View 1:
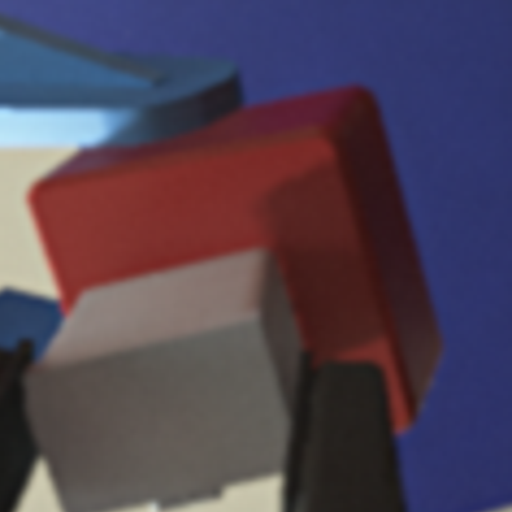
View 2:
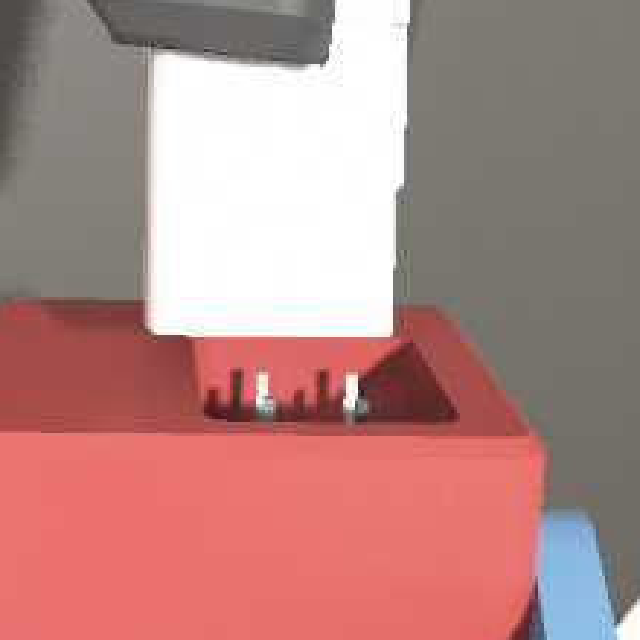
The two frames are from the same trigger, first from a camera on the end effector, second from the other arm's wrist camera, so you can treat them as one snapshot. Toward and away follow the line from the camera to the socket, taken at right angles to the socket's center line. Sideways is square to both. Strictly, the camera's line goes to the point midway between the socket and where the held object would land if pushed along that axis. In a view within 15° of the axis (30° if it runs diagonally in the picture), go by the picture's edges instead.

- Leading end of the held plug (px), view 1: (194, 332)
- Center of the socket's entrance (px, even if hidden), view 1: (198, 355)
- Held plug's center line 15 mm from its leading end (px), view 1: (169, 397)
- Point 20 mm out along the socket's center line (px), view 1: (123, 454)
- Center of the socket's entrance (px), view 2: (316, 374)
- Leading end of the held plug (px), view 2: (259, 332)
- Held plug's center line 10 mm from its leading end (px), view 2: (261, 175)
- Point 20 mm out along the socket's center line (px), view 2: (330, 56)
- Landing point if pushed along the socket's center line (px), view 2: (258, 367)
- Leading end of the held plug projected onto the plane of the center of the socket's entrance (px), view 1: (202, 322)
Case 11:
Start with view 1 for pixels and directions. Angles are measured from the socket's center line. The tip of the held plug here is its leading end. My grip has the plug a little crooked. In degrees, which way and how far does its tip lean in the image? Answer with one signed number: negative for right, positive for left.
8°
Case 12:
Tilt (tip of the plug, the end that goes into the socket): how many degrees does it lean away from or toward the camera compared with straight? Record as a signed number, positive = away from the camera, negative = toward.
10°
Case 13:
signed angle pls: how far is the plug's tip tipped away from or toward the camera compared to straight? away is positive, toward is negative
+10°
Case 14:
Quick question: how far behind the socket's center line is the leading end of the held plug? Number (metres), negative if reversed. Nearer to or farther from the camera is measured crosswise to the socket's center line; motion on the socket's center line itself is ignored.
-0.004
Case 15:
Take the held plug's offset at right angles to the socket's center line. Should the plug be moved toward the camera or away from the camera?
away from the camera
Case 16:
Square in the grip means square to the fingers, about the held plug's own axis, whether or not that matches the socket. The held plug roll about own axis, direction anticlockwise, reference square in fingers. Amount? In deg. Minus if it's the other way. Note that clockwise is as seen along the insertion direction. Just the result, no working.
17
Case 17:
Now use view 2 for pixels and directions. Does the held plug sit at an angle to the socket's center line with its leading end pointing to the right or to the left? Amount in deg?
1° right
